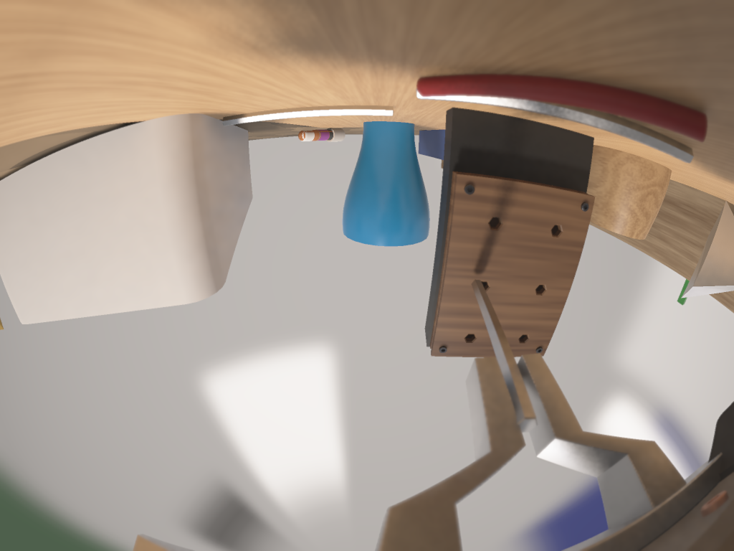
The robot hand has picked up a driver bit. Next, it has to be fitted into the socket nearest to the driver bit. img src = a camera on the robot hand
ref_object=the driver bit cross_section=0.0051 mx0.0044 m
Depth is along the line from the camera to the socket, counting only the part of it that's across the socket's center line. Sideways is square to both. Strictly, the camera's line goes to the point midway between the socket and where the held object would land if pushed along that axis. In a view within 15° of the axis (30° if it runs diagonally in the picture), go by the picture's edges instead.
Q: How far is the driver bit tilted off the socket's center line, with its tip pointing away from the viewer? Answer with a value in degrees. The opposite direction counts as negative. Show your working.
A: If it were straight, the driver bit would be seen about 32° from end-on
It's seen about 22° from end-on
Its back end leans 32 - 22 = 10° toward the viewer, so its tip points away from the viewer
Answer: +10
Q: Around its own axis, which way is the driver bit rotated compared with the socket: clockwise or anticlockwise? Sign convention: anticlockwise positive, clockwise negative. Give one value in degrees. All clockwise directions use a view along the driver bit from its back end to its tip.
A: 0
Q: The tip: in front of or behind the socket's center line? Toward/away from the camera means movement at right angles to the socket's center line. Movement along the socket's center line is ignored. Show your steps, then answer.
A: Tip at [476, 284], socket at [483, 286]
Gap along the axis ≈ 4.1 mm
Pushed straight in, it lands at [474, 279]
Its miss has a component of 10.2 px toward the viewer
Scale that way ≈ 1.85 px/mm
Offset = 10.2 / 1.85 = 5.5 mm
Answer: In front
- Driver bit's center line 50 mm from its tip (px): [500, 345]
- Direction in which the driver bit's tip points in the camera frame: [0.21, -0.31, 0.93]
